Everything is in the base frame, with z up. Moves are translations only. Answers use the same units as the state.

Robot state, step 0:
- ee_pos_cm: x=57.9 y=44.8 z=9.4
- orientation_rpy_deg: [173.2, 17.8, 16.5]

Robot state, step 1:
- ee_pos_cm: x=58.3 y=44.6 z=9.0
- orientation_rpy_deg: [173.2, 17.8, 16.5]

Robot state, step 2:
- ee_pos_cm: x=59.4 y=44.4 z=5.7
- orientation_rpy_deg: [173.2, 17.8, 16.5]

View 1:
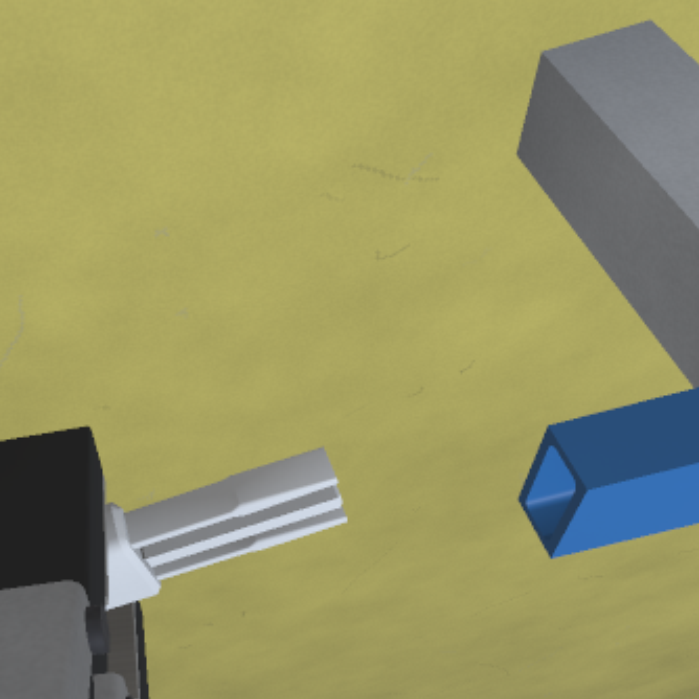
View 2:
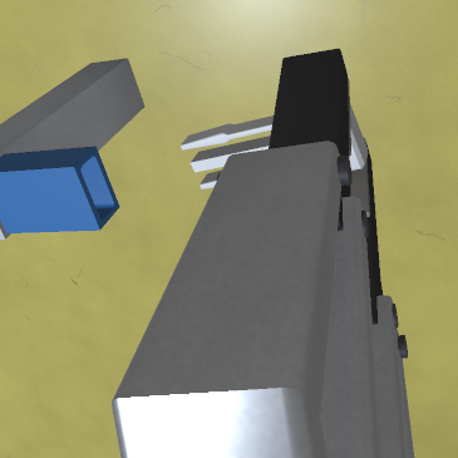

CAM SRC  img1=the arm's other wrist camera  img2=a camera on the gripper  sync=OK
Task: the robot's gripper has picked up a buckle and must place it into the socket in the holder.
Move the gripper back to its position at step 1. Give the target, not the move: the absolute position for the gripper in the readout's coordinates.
x=58.3 y=44.6 z=9.0
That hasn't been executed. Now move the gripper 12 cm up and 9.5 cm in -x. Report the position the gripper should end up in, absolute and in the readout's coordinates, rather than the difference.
x=49.9 y=44.4 z=17.7
